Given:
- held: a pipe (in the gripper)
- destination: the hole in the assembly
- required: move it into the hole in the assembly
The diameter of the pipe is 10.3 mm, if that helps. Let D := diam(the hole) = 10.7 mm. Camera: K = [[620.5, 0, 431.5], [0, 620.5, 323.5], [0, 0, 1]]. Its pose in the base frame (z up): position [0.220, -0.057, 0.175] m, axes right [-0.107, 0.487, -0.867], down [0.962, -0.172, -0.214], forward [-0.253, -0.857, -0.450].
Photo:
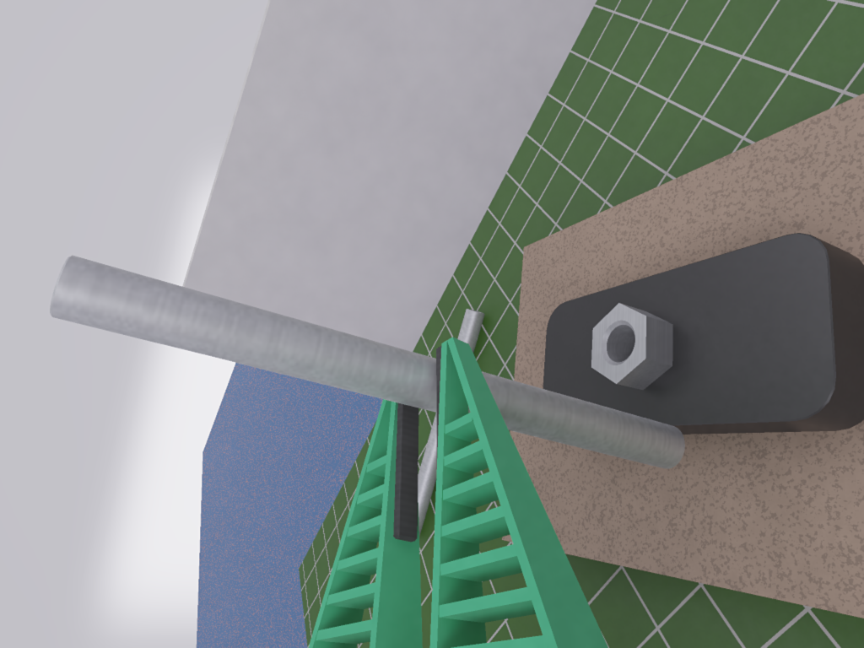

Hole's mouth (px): (617, 342)
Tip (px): (667, 446)
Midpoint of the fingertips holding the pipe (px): (427, 361)
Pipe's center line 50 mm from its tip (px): (488, 399)
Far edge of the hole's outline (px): (604, 340)
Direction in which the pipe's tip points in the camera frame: [0.89, 0.27, 0.38]
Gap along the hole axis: 1.5 mm
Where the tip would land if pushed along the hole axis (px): (672, 447)
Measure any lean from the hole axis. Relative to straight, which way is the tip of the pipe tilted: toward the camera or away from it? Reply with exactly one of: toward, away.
toward
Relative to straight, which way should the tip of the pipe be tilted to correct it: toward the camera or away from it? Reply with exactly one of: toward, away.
away
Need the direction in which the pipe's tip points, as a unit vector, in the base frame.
[0.07, 0.06, -1.00]
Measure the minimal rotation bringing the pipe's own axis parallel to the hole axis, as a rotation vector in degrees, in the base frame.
[-4, 4, 0]
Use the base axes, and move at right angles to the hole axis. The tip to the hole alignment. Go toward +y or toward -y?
-y
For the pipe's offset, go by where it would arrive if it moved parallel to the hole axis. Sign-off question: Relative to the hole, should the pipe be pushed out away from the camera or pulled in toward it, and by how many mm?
Out away from the camera, 25.2 mm
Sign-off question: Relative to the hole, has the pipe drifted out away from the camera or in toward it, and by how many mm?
In toward the camera, 25.2 mm
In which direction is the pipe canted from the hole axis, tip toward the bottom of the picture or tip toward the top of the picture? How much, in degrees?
Down, 3.1°
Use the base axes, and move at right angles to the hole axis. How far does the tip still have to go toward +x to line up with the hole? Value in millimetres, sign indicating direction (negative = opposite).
-28.6
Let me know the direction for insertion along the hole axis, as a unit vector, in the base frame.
[0.00, 0.00, -1.00]
